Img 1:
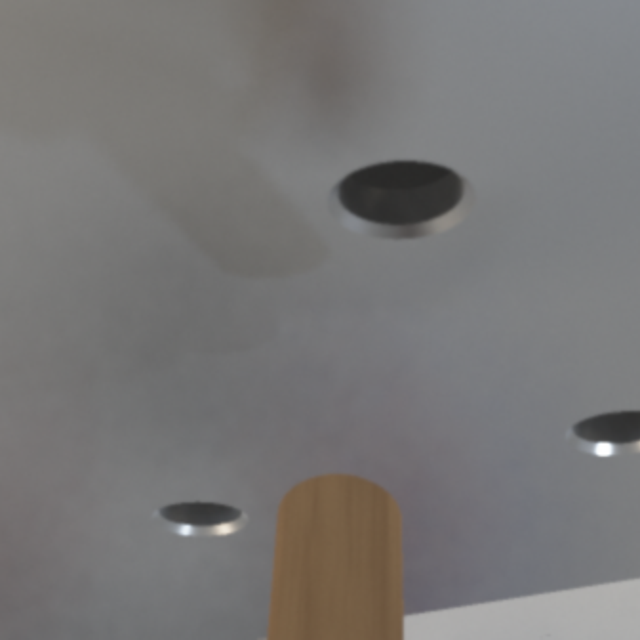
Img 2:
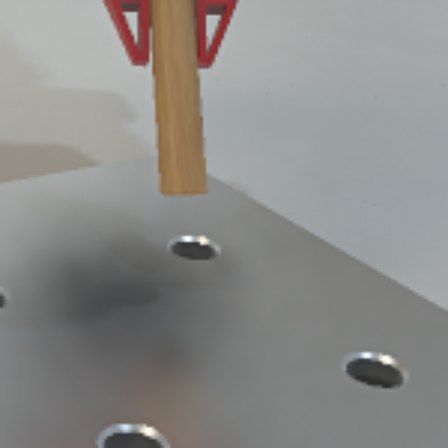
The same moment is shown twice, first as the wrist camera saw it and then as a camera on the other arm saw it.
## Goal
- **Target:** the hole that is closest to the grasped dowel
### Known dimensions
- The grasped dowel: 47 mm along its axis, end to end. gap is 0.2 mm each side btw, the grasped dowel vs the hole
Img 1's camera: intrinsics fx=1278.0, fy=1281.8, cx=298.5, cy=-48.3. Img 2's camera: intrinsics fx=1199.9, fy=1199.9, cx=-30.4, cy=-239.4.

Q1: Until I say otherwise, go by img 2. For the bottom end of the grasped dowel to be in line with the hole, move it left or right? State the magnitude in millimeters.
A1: 2.3 mm right
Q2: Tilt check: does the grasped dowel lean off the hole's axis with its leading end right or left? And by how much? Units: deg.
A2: 6° right
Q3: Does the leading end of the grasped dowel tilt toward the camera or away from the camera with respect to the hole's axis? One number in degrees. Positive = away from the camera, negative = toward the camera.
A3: -21
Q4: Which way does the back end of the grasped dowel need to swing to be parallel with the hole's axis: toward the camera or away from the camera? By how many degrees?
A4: 21° toward
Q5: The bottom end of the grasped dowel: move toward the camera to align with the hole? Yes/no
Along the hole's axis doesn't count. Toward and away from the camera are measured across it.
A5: no
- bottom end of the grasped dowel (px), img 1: (339, 513)
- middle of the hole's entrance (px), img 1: (401, 201)
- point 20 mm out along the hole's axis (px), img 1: (418, 469)
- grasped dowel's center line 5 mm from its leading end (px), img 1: (337, 571)
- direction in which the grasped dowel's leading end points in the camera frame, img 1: [0.05, -0.44, 0.89]
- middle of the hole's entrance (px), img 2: (193, 247)
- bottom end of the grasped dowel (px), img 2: (184, 194)
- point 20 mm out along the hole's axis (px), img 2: (197, 154)
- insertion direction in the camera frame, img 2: [-0.03, 1.00, 0.05]
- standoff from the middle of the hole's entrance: 17.6 mm
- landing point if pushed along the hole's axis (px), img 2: (180, 281)
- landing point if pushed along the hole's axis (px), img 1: (335, 297)
